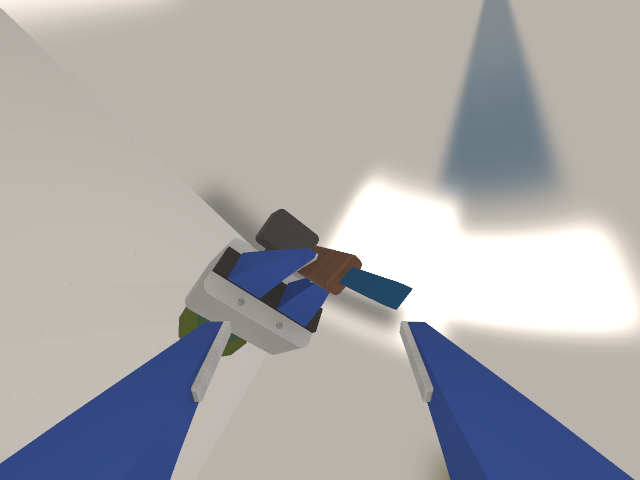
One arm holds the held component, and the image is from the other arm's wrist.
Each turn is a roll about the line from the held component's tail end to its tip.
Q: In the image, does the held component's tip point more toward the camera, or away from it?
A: toward
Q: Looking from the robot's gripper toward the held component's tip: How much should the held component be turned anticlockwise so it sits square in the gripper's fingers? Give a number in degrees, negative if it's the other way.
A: -8
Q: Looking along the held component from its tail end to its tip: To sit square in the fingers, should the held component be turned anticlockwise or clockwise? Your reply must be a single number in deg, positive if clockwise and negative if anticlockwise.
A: 8
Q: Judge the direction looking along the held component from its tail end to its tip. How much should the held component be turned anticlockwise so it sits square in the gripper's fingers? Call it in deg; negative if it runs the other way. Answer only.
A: -8
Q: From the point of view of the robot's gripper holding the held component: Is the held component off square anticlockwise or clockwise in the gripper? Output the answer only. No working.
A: anticlockwise
